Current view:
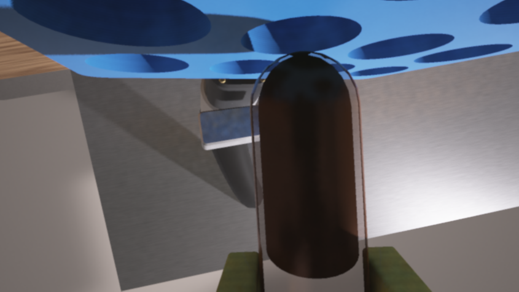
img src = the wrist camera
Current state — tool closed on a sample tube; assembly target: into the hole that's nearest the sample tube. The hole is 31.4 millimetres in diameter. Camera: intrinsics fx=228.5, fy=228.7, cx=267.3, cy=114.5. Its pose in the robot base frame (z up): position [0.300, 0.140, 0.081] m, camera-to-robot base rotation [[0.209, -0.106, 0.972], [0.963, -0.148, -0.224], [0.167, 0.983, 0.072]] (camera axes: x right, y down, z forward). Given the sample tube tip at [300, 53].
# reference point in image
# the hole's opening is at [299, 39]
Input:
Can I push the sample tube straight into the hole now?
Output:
Yes. It's lined up and straight, so slide it straight in.
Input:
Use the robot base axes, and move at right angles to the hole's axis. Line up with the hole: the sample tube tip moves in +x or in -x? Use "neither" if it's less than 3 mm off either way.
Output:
neither
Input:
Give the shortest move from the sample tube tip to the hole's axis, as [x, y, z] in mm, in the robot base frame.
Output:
[0.2, -0.1, 0.0]
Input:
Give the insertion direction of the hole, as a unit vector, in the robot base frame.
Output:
[0.07, 0.10, -0.99]
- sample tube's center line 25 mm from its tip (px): [305, 146]
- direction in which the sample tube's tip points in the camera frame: [-0.06, -1.00, -0.02]
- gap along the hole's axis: 3.8 mm
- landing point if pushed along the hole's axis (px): [299, 39]
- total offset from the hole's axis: 0.2 mm
